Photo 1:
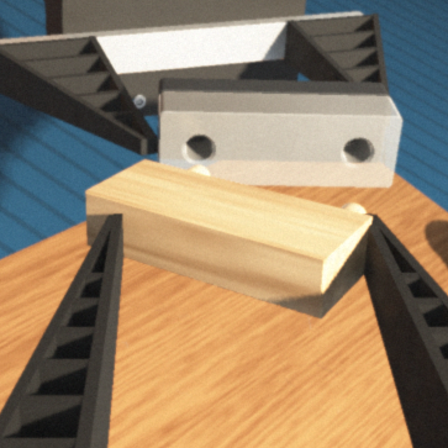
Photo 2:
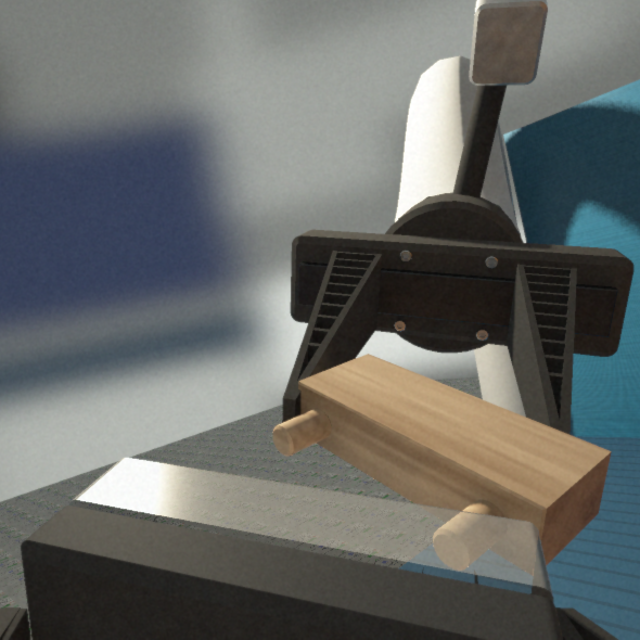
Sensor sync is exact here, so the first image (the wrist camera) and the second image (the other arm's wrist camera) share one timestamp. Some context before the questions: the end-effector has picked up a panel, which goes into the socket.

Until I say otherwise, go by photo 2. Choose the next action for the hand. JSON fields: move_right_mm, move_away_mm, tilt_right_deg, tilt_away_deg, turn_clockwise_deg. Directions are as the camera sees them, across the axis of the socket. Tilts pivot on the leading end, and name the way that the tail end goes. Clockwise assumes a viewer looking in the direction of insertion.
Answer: {"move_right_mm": -3.6, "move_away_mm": -0.5, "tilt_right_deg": -31, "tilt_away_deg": 16, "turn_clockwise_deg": 3}

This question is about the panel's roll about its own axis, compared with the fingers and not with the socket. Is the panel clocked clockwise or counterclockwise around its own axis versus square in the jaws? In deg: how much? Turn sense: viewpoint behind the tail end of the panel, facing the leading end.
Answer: clockwise, 1°
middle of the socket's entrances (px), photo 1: (278, 151)
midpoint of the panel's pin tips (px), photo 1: (274, 195)
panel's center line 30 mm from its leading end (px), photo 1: (211, 240)
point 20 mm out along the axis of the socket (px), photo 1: (288, 188)
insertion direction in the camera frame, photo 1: [-0.02, -0.49, 0.87]
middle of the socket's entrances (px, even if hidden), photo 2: (306, 547)
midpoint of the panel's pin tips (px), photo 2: (352, 488)
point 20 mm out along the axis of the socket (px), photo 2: (333, 481)
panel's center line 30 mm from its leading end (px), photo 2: (449, 431)
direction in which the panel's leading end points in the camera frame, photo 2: [-0.77, 0.23, -0.59]
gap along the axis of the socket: 0.0209 m
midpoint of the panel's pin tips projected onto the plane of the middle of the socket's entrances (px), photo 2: (328, 560)
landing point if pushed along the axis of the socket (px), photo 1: (265, 156)

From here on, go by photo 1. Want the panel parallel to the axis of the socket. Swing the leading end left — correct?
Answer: yes

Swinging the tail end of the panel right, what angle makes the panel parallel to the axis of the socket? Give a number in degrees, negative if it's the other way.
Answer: 31
